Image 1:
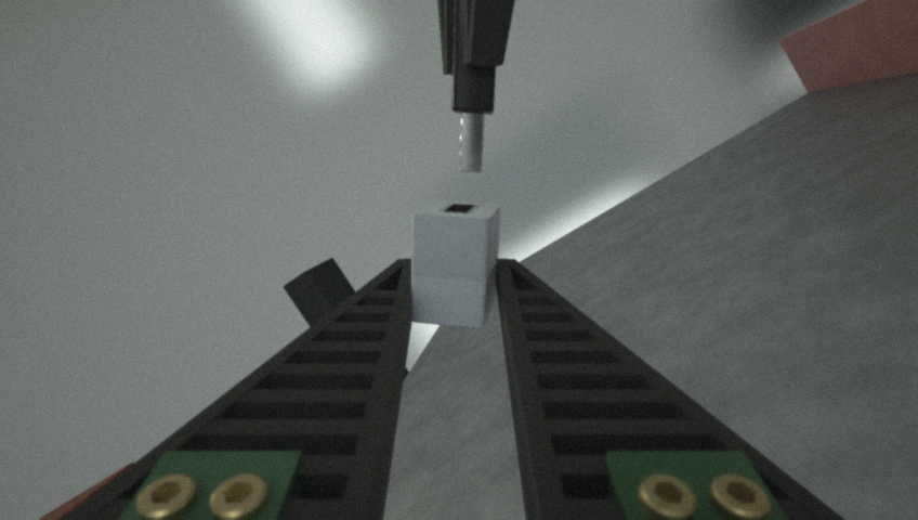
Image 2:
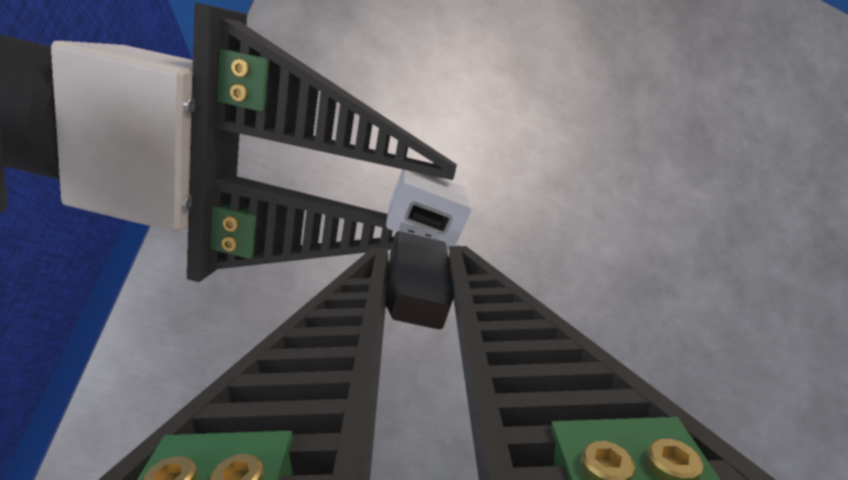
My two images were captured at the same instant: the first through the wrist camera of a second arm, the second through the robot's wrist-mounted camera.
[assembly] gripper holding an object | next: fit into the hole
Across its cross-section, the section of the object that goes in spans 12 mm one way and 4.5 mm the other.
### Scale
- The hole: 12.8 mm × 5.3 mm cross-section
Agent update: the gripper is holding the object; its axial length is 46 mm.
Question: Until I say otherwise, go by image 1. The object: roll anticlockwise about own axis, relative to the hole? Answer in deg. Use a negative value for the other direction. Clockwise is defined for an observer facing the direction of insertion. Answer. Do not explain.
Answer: +7
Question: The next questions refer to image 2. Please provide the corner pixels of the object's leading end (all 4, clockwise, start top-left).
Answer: (400, 221), (438, 230), (434, 243), (396, 235)
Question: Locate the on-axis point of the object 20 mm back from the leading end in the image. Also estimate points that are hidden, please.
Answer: (418, 260)
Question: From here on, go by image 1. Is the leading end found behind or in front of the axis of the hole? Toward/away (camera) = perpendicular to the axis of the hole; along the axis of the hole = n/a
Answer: In front
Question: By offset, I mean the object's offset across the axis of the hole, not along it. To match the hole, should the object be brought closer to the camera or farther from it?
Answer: Farther
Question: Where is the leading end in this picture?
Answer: (471, 170)
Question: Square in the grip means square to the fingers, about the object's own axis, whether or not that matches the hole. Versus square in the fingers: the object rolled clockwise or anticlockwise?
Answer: Clockwise
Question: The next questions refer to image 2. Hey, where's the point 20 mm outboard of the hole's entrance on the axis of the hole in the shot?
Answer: (430, 242)
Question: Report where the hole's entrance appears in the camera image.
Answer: (428, 218)
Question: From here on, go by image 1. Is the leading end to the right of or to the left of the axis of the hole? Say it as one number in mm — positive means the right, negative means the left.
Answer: +2.3
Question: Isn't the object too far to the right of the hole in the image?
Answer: Yes
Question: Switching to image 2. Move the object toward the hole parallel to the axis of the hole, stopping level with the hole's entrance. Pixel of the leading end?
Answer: (417, 222)
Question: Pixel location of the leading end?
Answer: (417, 232)
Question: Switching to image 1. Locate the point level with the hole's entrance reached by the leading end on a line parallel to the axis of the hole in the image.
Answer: (469, 210)
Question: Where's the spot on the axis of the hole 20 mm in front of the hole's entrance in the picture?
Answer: (462, 116)
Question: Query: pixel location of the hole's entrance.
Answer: (459, 208)
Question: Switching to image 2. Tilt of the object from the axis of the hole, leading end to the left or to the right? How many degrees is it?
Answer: 0°
